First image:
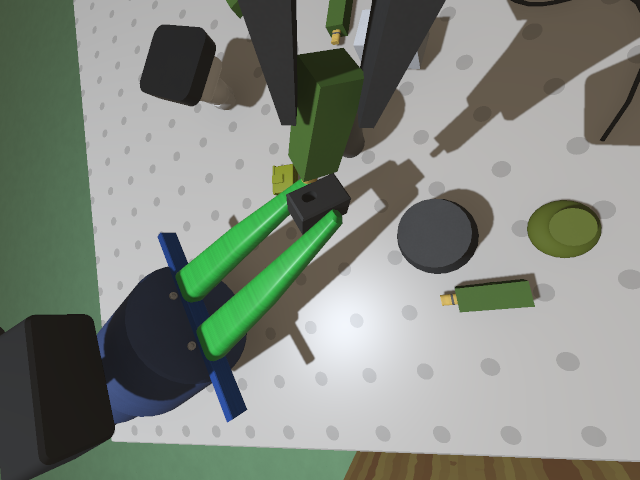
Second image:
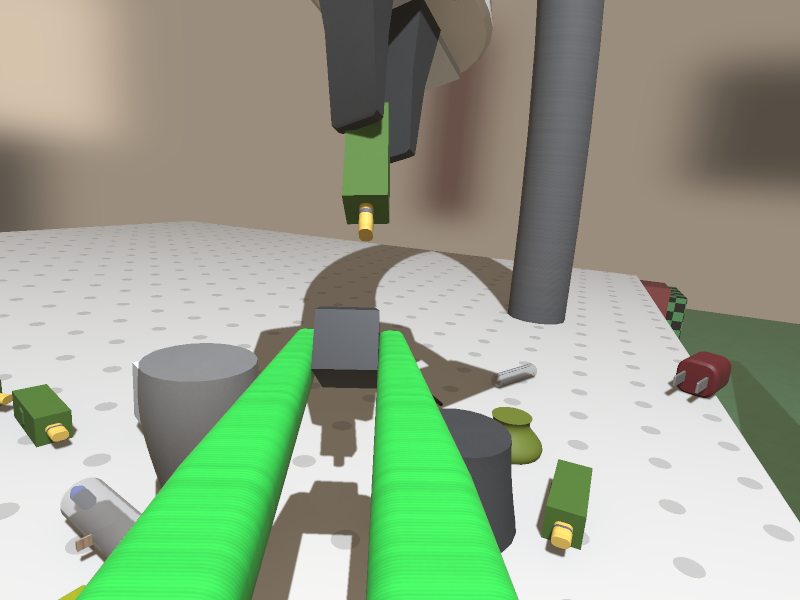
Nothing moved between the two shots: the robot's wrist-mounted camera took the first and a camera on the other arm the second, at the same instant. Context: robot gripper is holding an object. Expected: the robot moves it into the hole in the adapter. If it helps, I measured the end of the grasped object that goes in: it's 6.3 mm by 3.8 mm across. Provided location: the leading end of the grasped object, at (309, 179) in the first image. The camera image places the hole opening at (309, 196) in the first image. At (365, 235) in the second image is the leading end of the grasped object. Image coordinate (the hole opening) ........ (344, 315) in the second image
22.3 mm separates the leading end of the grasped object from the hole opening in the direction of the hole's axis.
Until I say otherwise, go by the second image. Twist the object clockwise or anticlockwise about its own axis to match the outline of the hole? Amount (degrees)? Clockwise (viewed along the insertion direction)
Anticlockwise, 3.0°
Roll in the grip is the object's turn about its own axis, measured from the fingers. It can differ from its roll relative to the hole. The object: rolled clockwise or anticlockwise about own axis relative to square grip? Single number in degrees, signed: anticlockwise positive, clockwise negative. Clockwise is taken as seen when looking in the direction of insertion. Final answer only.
27.3
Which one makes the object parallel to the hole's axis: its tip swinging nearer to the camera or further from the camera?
Further
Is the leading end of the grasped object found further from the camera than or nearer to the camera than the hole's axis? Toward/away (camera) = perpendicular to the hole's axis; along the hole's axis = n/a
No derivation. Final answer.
Nearer
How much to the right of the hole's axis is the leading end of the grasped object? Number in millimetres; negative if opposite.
5
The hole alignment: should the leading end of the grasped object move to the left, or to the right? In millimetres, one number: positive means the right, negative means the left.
-5
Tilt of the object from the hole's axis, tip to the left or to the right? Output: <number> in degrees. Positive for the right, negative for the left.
0.2
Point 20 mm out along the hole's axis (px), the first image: (309, 170)
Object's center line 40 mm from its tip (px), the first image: (330, 79)
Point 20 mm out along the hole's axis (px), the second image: (348, 246)
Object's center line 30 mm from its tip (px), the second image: (368, 152)
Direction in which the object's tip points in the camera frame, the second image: [0.00, 0.89, -0.46]
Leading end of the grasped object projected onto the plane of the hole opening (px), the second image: (362, 313)
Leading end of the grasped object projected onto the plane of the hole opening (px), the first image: (308, 207)
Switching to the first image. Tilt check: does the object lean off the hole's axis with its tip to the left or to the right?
Left
